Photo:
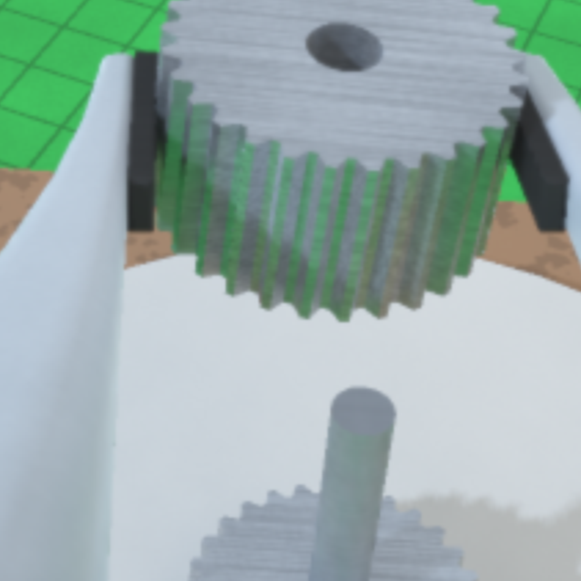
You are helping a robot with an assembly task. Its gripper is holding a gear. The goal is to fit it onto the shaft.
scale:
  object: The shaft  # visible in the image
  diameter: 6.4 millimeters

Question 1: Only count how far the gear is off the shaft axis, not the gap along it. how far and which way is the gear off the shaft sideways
7 mm left

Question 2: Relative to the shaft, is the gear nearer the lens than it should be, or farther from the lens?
Farther

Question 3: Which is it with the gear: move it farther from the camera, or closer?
Move it closer to the camera, 7 mm.

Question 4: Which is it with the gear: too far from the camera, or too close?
Too far from the camera, 7 mm.

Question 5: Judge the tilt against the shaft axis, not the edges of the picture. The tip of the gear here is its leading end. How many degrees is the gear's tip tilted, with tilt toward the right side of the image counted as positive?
-3°

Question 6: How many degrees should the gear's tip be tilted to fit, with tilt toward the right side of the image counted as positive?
3°
